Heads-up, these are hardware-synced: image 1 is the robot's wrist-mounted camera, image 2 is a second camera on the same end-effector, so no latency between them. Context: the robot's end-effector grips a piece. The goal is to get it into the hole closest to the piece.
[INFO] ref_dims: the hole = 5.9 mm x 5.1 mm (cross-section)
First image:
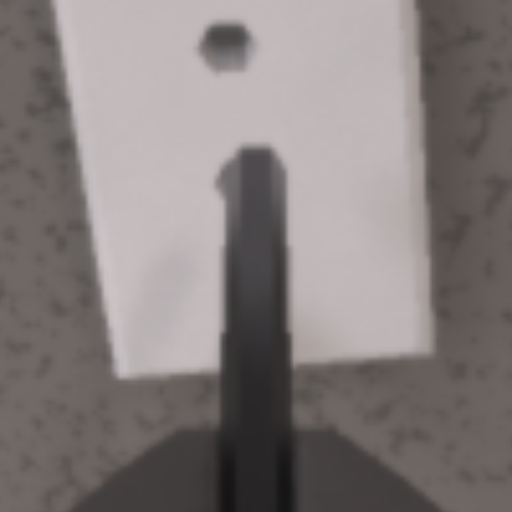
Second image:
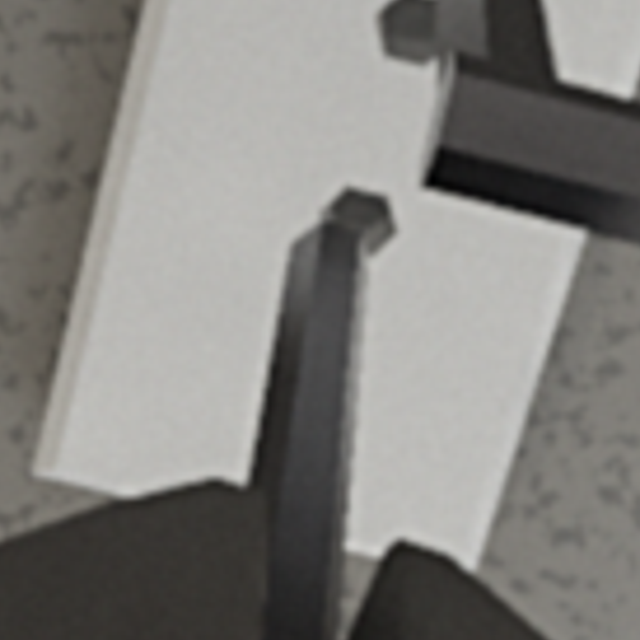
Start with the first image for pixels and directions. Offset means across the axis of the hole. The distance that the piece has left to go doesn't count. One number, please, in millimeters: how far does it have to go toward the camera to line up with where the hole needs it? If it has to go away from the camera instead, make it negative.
+4 mm

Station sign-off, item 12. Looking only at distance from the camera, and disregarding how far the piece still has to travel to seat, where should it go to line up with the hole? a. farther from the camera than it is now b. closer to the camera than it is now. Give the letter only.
b

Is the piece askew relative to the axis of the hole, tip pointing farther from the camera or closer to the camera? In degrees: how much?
0 degrees
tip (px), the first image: x=255, y=166
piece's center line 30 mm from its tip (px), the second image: x=295, y=513
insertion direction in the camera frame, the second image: [-0.01, -0.34, 0.94]
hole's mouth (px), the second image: x=358, y=223
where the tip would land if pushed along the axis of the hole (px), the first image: x=255, y=85

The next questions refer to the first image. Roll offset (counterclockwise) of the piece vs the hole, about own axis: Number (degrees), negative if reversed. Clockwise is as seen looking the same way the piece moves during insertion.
-5

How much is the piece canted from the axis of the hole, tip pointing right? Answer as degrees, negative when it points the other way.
0
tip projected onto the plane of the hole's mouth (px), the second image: x=342, y=159
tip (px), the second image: x=329, y=255
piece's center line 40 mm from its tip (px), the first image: x=255, y=441
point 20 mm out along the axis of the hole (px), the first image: x=224, y=144
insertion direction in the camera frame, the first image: [0.00, -0.65, 0.76]
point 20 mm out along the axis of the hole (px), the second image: x=345, y=350
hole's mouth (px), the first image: x=227, y=47

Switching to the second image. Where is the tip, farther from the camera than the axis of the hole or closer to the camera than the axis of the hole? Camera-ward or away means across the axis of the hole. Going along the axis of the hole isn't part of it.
closer

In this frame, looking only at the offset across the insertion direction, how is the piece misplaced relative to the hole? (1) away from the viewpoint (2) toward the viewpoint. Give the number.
2

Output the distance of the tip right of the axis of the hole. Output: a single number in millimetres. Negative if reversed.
-2

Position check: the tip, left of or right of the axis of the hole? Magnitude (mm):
left, 2 mm
